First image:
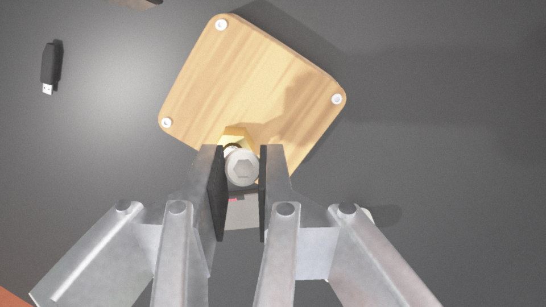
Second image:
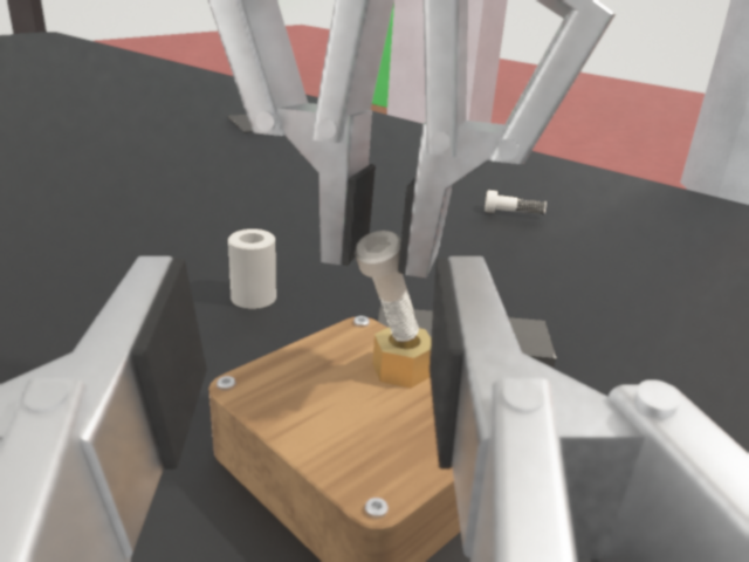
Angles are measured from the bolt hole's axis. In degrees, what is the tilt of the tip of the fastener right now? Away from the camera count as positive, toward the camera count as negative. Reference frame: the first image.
+21°
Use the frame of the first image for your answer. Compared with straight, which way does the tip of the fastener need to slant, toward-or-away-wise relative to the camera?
Toward the camera
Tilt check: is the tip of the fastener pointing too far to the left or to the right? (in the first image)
left
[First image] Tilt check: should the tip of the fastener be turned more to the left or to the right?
right
